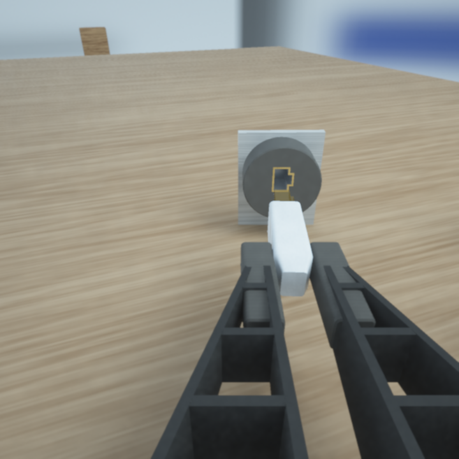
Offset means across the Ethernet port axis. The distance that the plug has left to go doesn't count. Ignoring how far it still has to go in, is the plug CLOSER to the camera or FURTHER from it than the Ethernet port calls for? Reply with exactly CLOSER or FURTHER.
CLOSER

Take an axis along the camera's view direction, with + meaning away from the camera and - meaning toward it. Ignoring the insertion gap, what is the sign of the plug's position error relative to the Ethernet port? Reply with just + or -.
-

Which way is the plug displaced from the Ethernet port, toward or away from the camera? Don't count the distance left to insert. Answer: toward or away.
toward

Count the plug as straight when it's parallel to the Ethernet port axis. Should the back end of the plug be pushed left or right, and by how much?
Right, 2°

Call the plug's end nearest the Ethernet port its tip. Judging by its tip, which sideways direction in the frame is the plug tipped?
Right

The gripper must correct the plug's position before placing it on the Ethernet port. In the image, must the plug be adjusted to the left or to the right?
To the right
